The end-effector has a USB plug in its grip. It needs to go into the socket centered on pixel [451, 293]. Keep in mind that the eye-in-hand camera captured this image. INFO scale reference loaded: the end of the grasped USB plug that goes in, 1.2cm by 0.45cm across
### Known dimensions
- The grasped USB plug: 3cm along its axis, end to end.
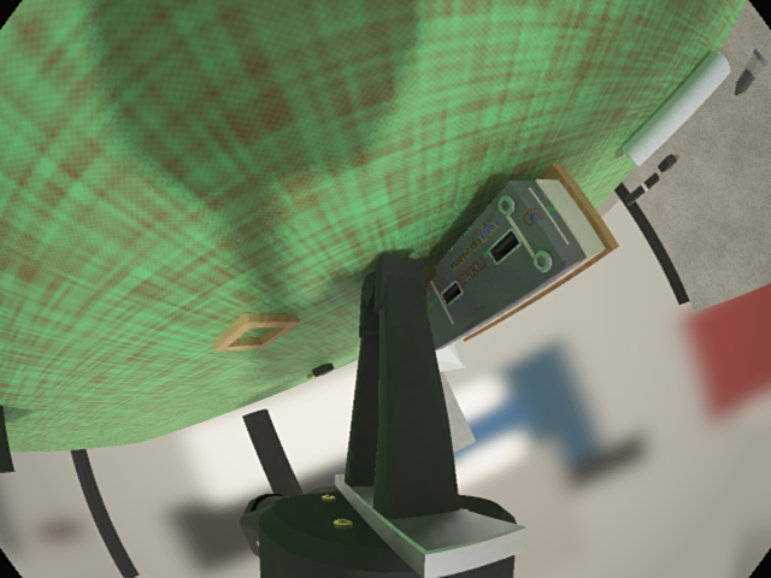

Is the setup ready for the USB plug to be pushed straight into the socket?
Not yet. Tilt the USB plug's tail end 3.9° toward the bottom of the picture and 3.9° to the near side, pivoting on its leading end. Turn it 2.4° clockwise, as seen from its tail end. Move the USB plug 10 mm toward the bottom of the picture and 10 mm to the near side. Then slide it straight in.

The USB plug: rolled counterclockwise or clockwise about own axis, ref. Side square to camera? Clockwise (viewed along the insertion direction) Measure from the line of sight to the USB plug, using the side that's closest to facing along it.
Counterclockwise

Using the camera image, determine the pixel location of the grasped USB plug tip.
(429, 276)

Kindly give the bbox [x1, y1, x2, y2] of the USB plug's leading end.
[422, 265, 437, 287]

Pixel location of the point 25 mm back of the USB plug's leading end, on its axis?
(377, 287)

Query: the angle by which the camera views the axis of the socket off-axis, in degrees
51.2°

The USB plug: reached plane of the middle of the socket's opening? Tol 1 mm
Yes

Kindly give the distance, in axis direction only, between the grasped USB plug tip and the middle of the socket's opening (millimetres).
1 mm

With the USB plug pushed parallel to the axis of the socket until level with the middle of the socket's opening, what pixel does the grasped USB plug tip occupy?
(430, 276)
